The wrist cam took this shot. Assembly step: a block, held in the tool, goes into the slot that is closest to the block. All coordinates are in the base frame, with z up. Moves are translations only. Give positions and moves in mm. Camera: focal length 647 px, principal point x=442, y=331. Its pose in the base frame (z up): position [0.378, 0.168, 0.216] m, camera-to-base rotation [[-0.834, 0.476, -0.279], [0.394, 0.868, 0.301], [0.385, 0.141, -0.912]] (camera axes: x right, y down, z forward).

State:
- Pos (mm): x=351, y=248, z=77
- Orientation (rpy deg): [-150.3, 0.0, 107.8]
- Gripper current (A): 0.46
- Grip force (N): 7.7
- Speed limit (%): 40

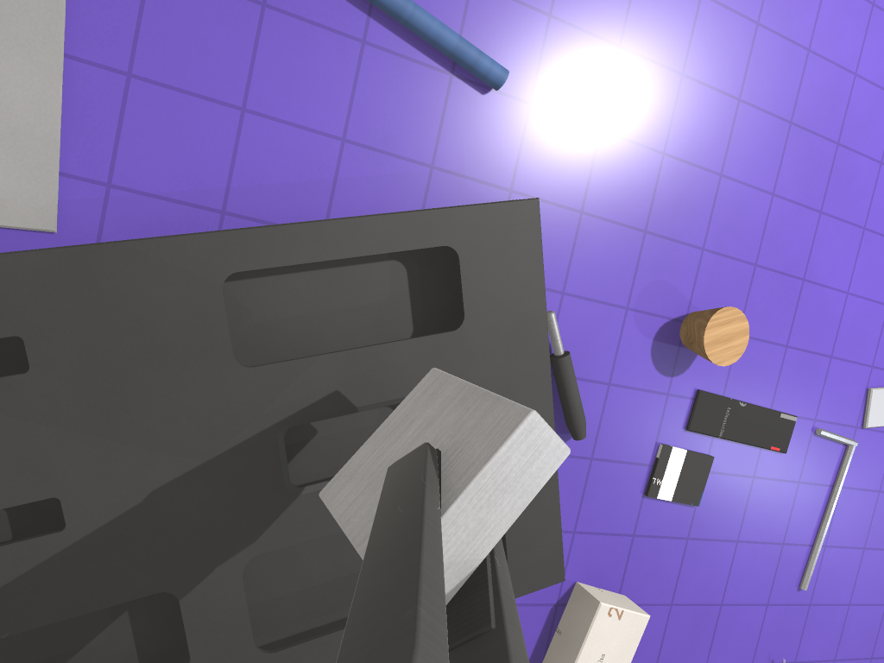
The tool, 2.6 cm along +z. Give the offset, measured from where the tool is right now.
x=0, y=0, z=26
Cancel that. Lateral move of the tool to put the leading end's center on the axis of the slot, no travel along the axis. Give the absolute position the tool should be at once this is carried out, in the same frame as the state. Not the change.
x=354, y=254, z=77
